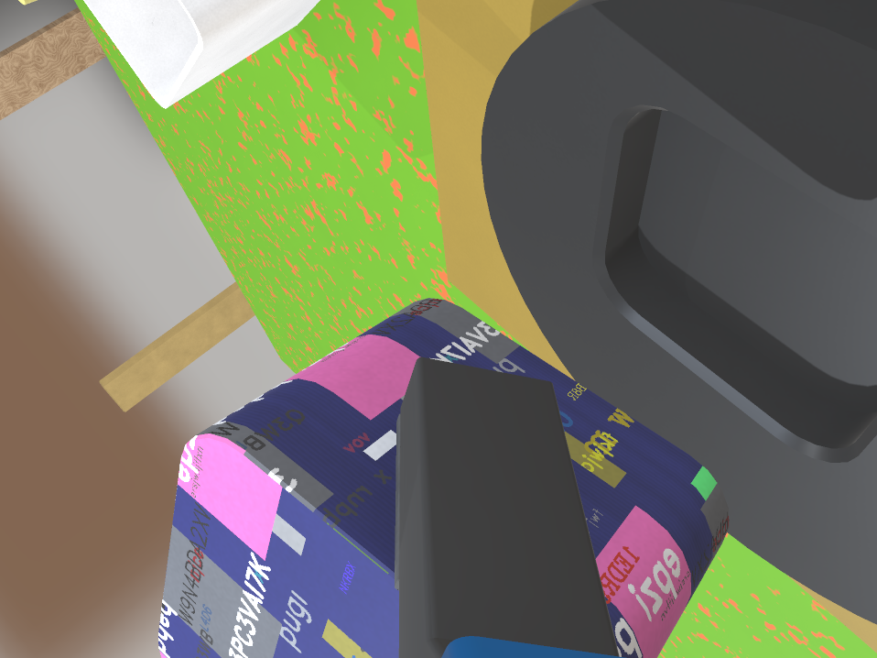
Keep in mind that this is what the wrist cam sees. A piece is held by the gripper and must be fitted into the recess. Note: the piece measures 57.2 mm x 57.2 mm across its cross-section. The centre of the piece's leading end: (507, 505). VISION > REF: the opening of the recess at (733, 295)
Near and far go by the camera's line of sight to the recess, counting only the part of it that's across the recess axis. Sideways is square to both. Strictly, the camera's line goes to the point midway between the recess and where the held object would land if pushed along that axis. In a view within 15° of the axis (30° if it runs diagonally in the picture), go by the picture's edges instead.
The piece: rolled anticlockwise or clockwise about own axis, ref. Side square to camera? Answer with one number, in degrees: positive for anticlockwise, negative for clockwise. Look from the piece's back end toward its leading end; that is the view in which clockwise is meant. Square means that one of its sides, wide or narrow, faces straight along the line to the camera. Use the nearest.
12
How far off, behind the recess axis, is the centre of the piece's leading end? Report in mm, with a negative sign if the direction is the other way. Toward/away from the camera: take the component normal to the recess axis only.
-8.0
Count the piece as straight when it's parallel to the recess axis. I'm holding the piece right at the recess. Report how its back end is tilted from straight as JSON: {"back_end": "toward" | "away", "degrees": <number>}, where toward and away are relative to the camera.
{"back_end": "toward", "degrees": 30}
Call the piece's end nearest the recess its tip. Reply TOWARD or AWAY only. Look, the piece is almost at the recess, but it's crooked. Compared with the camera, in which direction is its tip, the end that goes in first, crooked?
AWAY
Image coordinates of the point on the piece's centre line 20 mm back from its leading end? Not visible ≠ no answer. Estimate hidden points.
(437, 579)
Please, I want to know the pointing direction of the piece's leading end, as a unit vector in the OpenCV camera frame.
[0.59, -0.36, 0.72]
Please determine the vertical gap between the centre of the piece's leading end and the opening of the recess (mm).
62.2
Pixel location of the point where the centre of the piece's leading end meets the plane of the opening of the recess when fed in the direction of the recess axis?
(752, 279)
